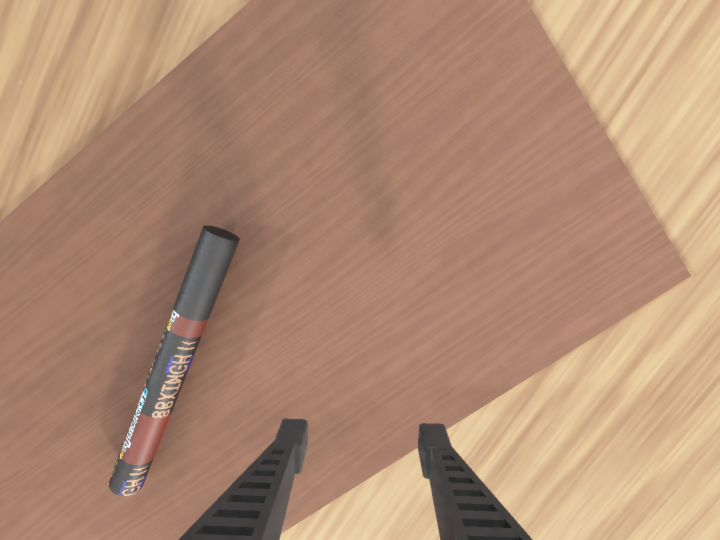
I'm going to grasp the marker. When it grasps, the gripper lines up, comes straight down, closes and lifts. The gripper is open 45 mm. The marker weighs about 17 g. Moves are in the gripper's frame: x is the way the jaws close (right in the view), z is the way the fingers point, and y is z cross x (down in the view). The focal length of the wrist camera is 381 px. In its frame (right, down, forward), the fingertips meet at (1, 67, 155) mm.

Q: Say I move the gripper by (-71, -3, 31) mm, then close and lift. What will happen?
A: A finger hits the marker on the way in.

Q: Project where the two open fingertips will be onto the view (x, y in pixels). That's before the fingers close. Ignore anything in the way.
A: (173, 383) and (264, 386)

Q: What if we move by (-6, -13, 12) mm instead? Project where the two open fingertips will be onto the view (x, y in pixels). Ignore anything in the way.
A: (298, 388) and (402, 391)

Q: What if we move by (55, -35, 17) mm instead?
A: (440, 340) and (545, 343)

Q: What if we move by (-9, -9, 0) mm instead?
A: (285, 411) and (396, 415)
